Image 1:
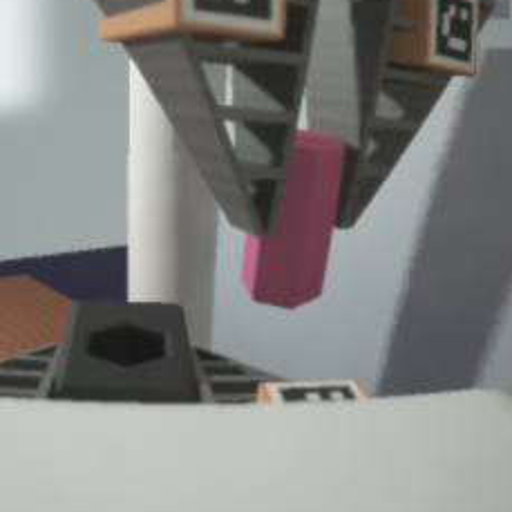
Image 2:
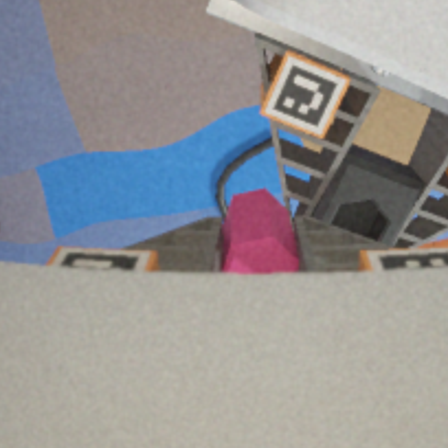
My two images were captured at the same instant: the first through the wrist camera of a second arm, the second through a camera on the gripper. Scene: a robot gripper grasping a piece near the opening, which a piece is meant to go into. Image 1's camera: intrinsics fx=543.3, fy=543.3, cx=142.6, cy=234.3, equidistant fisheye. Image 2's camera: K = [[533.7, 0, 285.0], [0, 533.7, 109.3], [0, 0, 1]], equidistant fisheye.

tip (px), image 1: (279, 292)
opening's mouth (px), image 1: (127, 341)
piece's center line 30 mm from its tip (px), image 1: (299, 141)
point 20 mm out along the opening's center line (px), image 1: (130, 243)
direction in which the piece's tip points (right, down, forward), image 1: [-0.04, 0.93, 0.36]
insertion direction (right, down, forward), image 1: [-0.03, 0.95, 0.31]
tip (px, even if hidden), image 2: (255, 216)
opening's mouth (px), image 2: (358, 227)
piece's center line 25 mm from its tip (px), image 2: (259, 260)
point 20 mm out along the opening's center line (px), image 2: (373, 263)
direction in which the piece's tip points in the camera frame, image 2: [-0.08, -0.18, 0.98]
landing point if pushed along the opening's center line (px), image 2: (255, 200)
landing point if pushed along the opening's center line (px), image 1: (273, 335)
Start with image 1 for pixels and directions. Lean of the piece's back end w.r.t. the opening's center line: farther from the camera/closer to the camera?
closer
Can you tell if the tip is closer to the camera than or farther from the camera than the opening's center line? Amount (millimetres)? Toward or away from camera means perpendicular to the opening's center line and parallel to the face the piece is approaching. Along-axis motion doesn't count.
farther, 7.5 mm
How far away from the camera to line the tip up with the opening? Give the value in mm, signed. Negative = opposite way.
-7.5
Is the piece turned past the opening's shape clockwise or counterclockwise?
counterclockwise
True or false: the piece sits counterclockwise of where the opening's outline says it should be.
True.
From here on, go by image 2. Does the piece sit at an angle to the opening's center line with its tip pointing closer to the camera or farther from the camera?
farther
